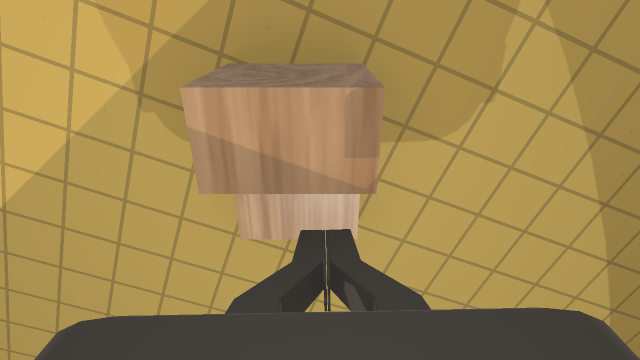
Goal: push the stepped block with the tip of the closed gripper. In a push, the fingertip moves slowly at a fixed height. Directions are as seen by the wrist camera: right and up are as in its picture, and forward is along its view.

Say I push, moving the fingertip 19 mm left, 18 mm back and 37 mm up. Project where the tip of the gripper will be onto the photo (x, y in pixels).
(270, 141)

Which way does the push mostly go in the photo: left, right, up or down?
up

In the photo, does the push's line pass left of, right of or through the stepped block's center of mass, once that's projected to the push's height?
Through it

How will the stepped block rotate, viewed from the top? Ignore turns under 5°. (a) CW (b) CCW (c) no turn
c

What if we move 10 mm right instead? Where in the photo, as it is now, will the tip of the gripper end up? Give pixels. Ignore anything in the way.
(351, 243)

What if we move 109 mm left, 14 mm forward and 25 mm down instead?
(69, 295)

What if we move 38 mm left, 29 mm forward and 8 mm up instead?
(243, 215)

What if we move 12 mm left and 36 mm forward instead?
(300, 229)
